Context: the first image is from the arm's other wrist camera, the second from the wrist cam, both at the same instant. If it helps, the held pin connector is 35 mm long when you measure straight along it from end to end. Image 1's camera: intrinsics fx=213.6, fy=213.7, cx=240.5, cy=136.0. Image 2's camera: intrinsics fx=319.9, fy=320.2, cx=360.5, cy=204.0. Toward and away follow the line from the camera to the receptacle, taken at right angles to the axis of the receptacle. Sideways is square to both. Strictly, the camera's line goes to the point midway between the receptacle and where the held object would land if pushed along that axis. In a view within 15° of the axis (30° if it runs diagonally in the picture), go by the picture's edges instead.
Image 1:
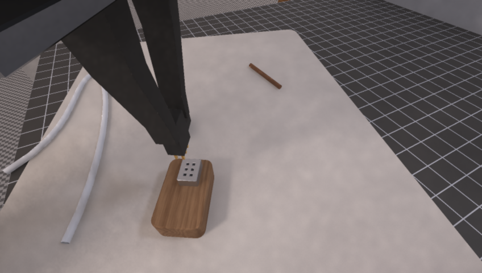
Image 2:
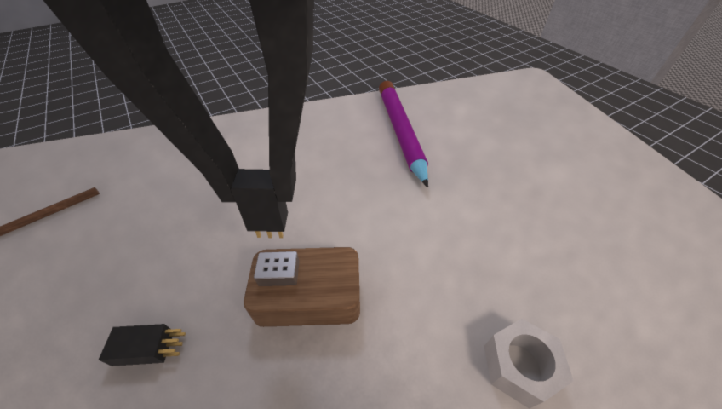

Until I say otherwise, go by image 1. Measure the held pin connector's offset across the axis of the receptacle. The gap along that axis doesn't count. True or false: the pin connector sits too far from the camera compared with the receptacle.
False

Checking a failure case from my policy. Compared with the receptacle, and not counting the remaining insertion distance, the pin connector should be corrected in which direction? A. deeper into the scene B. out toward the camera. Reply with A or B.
A

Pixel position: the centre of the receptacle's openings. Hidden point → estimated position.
(189, 169)

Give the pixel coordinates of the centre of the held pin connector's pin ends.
(182, 152)

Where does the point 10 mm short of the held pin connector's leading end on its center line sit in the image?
(178, 143)

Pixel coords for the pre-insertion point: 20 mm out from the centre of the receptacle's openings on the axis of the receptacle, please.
(184, 154)

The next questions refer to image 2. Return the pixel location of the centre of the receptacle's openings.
(275, 264)

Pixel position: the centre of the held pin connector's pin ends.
(271, 232)

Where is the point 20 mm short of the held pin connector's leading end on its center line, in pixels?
(263, 204)

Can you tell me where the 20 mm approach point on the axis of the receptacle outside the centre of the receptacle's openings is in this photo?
(267, 243)

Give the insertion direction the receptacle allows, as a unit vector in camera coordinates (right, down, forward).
[0.01, 0.66, 0.75]

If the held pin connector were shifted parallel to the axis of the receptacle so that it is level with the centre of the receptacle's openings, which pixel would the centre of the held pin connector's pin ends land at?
(282, 262)

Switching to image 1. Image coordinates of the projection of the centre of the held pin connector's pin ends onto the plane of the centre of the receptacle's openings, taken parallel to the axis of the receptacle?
(189, 172)
